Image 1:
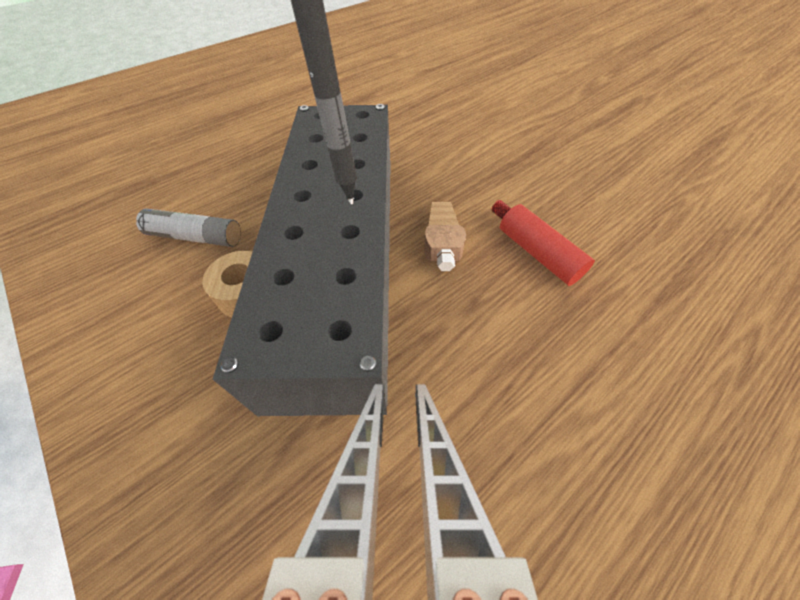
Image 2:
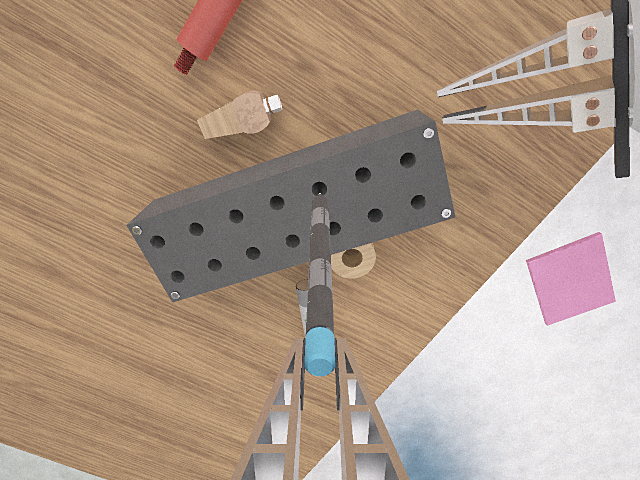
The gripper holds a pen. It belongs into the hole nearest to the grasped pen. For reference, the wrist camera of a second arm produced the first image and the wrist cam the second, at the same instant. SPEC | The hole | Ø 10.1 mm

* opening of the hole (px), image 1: (350, 231)
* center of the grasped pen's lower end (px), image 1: (351, 203)
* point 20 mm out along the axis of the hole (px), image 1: (344, 200)
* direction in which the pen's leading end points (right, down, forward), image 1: [0.07, 0.58, 0.81]
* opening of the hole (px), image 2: (319, 189)
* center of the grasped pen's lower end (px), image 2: (320, 193)
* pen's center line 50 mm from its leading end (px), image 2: (320, 233)
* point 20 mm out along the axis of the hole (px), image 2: (319, 200)
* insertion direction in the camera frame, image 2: [0.00, -0.43, 0.90]
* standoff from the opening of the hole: 19.7 mm
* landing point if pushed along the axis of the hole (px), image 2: (320, 183)
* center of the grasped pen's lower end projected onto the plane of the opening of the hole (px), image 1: (356, 234)

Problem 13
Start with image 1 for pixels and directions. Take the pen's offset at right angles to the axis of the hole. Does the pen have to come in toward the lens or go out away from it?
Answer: out

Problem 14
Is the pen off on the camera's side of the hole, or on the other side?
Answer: the camera's side

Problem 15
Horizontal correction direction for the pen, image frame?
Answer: left

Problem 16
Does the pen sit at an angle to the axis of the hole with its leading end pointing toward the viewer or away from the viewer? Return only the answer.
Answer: toward

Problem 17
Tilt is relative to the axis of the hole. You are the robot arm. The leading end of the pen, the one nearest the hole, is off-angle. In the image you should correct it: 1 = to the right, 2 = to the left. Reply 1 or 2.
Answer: 2

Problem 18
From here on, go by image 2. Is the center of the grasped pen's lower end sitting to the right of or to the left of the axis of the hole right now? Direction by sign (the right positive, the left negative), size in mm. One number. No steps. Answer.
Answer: +0.5
